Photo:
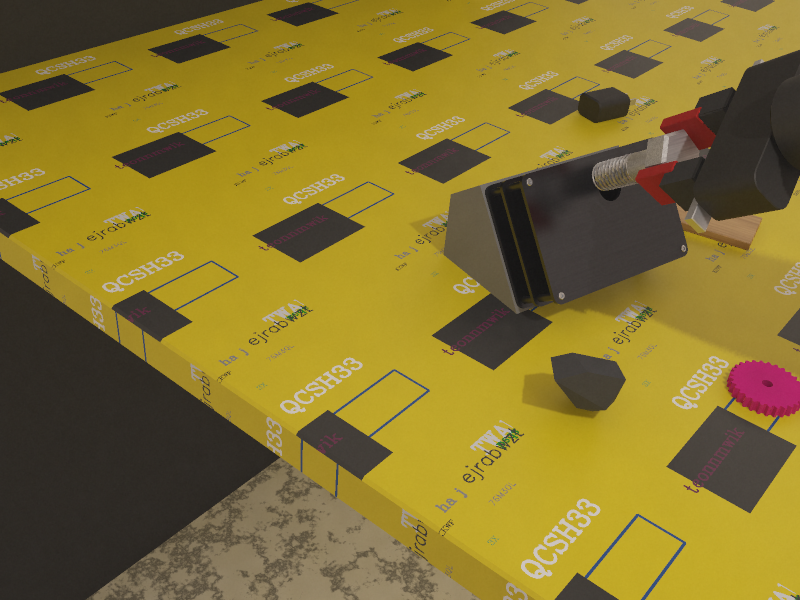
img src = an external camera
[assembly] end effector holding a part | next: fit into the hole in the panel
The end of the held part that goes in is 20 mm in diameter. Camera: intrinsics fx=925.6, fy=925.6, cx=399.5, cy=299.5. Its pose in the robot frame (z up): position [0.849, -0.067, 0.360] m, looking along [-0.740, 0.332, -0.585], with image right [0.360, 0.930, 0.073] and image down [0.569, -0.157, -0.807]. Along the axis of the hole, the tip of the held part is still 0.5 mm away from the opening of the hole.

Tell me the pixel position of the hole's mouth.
(609, 185)

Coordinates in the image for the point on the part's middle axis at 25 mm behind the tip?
(629, 169)

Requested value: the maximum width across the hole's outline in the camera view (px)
31

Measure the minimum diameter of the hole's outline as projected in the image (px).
23

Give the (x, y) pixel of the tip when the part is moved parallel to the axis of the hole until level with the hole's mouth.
(601, 176)

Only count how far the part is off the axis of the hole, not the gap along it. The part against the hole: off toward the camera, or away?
toward the camera

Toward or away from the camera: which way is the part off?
Toward the camera

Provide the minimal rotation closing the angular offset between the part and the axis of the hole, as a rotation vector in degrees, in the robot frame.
[1, 0, -2]

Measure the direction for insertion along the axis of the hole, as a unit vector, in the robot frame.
[-0.78, -0.19, -0.60]

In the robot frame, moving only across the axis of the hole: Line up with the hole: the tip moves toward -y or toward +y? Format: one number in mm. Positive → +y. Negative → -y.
6

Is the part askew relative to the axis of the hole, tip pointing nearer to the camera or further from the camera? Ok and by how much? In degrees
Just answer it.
2° nearer

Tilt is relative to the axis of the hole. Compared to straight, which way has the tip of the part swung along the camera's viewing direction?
Toward the camera

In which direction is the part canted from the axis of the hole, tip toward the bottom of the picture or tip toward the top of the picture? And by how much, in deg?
1° up
